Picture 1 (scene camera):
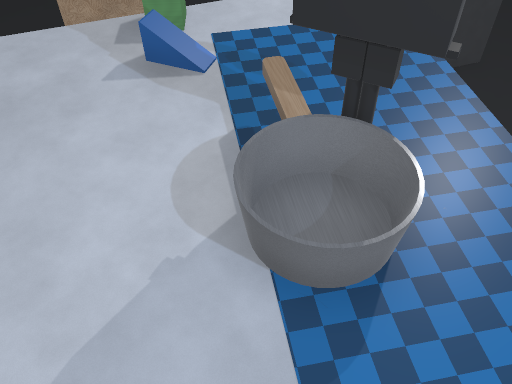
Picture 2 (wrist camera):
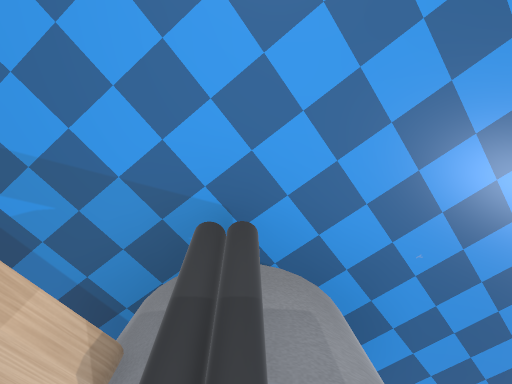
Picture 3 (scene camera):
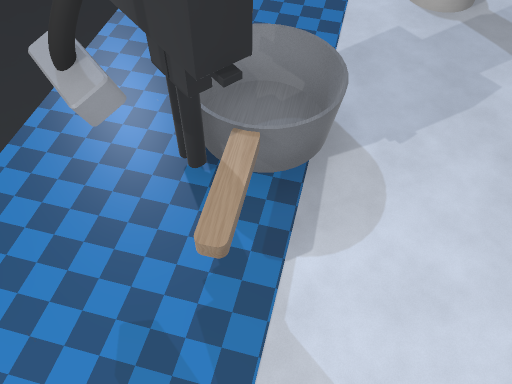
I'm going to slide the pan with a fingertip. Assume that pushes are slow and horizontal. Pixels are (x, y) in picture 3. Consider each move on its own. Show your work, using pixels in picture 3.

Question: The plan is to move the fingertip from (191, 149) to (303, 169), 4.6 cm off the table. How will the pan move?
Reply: Center of mass: (262, 109)
Looking along the push, its line passes 8.1 cm right of the center of mass.
Pushing on the right turns it counterclockwise.
Answer: It slides, and turns counterclockwise by about 35° (seen from above).

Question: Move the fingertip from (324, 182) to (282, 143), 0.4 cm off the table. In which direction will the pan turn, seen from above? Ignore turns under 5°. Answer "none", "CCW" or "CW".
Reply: Center of mass: (262, 109)
The line of the push goes through the center of mass.
That leaves almost no lever to turn it.
Answer: none
